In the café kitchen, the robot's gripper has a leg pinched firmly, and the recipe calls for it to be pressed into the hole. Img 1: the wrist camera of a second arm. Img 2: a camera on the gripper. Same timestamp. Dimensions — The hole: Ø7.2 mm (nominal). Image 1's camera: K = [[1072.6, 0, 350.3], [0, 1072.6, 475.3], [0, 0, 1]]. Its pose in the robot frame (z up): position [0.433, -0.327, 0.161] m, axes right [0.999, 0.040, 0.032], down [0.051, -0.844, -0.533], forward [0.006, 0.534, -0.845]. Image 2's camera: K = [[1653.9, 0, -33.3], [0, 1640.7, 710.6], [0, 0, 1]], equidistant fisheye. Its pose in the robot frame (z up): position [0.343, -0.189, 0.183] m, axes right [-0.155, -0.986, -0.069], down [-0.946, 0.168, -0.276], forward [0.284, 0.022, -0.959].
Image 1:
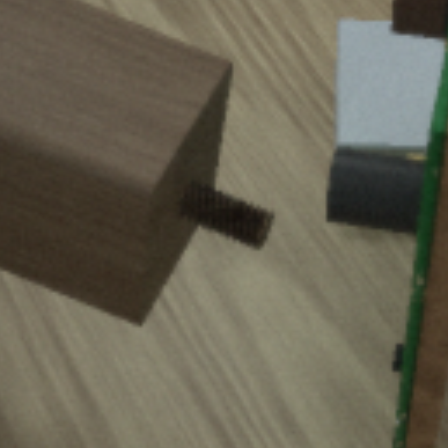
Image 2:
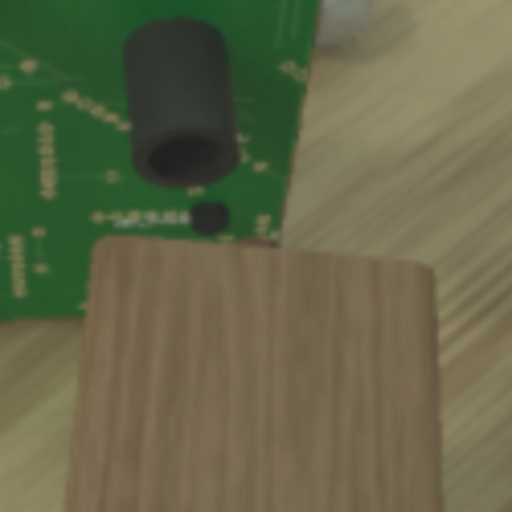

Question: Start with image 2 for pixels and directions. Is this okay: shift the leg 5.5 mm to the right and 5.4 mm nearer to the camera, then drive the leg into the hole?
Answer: Not yet. That move goes the wrong way. Swing the leg's back end 6 deg to the right and 12 deg further from the camera, pivoting on its tip. Move the leg 5.5 mm to the left and 5.4 mm nearer to the camera. Then guide it straight in.
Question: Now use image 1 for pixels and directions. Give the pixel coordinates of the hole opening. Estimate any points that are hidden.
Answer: (332, 185)
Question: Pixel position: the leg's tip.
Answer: (266, 231)
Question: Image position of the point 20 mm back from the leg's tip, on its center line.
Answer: (133, 177)
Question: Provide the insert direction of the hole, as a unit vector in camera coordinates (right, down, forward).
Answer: [0.98, 0.16, -0.07]
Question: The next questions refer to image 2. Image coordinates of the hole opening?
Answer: (186, 159)
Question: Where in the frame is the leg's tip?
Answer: (256, 256)
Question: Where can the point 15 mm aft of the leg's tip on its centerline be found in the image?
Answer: (252, 380)
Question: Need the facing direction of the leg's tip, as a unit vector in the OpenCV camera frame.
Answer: [0.13, -0.89, 0.45]
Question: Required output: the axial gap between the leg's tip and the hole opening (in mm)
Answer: 8.1 mm
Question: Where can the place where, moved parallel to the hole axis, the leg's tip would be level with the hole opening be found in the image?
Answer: (248, 185)
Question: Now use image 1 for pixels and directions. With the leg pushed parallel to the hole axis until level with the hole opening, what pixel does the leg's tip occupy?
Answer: (323, 240)
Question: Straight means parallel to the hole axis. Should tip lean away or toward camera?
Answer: toward
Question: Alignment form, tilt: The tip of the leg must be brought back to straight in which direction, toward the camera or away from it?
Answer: The tip must be brought back 2° toward the camera.
